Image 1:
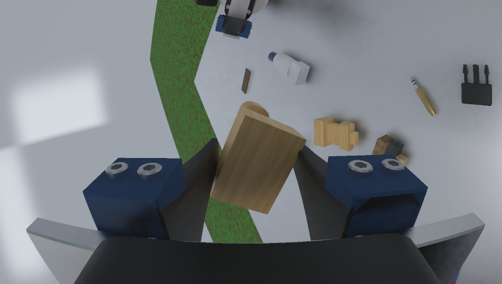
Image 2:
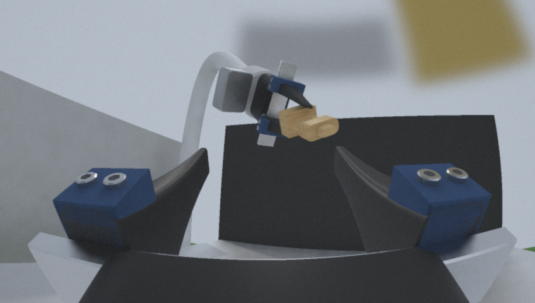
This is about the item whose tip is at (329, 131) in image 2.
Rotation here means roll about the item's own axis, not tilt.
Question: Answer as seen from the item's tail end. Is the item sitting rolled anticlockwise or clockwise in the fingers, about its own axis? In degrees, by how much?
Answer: Clockwise, 24.8°
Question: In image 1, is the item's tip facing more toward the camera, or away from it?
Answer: Away
